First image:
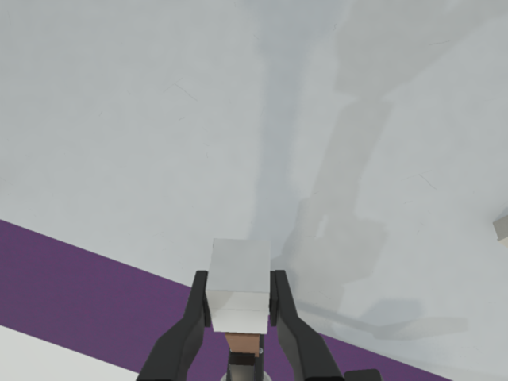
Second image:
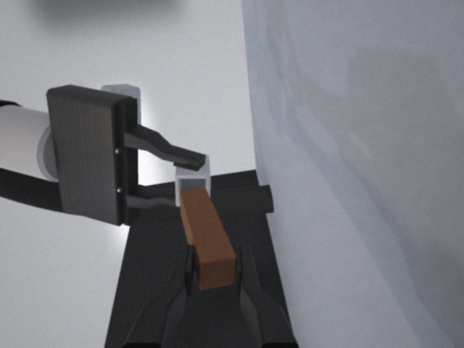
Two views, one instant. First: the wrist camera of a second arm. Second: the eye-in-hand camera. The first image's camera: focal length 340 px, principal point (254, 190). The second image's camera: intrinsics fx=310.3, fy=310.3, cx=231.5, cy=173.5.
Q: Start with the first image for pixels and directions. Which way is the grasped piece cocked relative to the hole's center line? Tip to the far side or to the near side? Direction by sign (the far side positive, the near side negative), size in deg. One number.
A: -10
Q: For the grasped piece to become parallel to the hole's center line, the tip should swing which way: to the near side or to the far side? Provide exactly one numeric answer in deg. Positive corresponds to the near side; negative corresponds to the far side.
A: -10
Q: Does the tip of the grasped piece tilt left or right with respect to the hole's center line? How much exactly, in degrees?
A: 1° left
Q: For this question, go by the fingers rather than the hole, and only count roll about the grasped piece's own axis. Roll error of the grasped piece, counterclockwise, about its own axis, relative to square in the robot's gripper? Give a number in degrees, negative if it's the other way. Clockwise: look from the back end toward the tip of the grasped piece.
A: 0
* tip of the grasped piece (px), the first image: (242, 318)
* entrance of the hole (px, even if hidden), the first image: (242, 307)
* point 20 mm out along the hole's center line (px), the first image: (243, 323)
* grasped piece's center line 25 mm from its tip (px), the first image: (244, 328)
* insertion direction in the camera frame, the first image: [0.00, -0.69, -0.72]
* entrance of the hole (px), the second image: (193, 191)
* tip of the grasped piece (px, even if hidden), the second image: (192, 199)
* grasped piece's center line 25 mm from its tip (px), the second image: (199, 219)
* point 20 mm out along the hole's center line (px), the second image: (192, 205)
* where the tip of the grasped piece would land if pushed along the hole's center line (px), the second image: (193, 191)
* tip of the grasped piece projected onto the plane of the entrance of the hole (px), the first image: (242, 307)
